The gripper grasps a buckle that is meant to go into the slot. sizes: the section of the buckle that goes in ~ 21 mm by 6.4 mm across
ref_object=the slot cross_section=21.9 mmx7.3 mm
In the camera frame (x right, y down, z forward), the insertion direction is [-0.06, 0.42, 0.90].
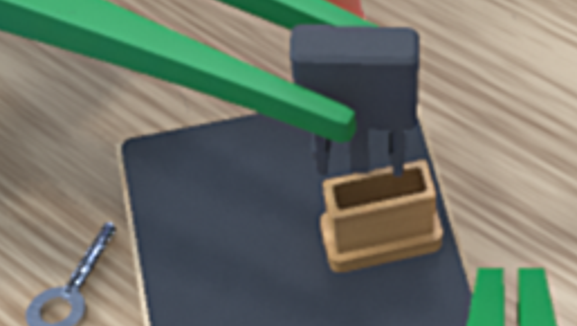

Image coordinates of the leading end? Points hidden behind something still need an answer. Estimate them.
[360, 163]
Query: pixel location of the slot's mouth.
[379, 188]
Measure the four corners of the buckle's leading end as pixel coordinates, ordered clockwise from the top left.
[319, 151], [402, 152], [402, 176], [318, 174]
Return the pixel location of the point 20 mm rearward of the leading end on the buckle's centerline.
[358, 109]
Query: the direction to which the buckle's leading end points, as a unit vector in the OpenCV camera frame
[-0.07, 0.48, 0.87]
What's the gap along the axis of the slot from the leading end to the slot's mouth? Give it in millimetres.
9.3 mm
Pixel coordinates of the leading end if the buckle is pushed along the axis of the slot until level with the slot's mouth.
[362, 184]
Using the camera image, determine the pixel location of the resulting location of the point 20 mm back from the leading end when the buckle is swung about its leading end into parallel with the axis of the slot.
[357, 114]
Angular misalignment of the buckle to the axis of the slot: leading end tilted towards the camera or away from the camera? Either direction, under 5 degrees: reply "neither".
neither
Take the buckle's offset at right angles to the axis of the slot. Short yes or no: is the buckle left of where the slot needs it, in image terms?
Yes
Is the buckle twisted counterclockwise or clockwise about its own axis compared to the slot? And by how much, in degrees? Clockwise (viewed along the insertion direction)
14.3 degrees clockwise
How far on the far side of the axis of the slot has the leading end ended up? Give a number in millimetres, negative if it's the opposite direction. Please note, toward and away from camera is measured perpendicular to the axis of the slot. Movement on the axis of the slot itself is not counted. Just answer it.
1.3
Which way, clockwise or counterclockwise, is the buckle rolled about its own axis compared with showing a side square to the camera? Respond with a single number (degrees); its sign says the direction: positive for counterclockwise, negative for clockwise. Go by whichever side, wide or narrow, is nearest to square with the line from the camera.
-3.6
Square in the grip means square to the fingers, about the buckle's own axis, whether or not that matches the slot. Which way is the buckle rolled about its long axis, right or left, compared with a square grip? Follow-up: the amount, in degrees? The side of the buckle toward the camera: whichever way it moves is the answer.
25.8 degrees right
